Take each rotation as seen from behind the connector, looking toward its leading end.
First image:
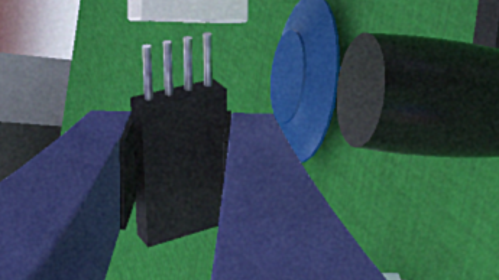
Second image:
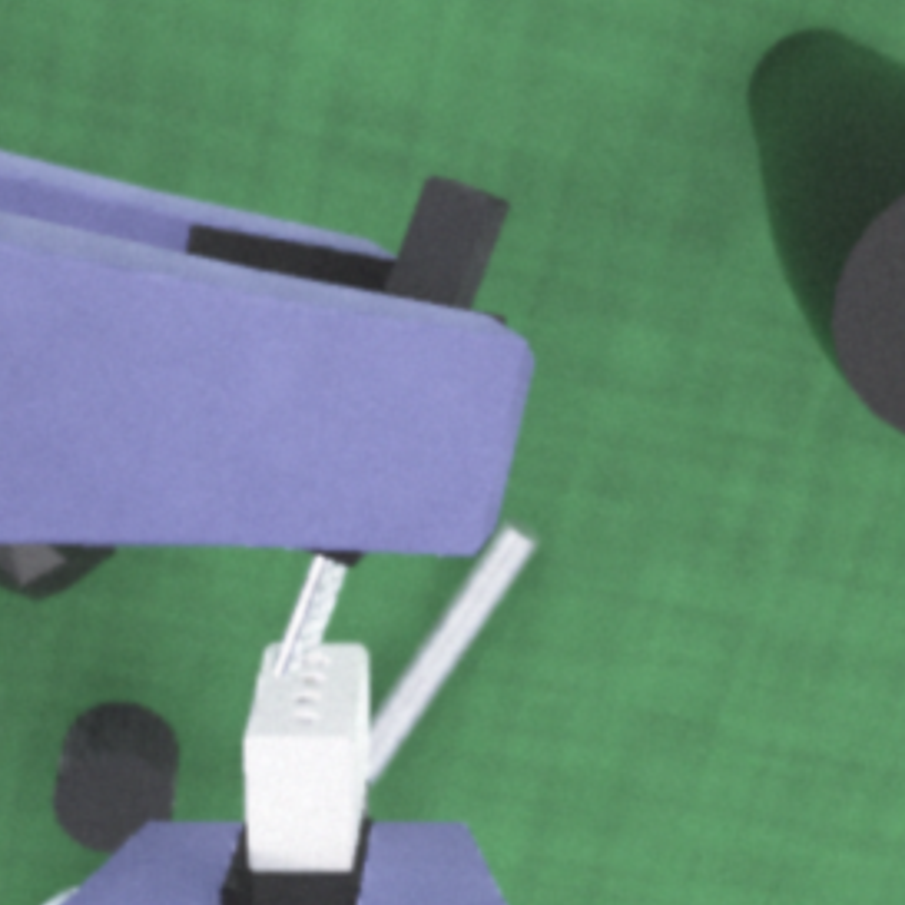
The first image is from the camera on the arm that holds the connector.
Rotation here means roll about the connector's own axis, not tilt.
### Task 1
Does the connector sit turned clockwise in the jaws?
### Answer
Yes
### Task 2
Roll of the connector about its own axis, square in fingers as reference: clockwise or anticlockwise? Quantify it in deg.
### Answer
Clockwise, 29.7°
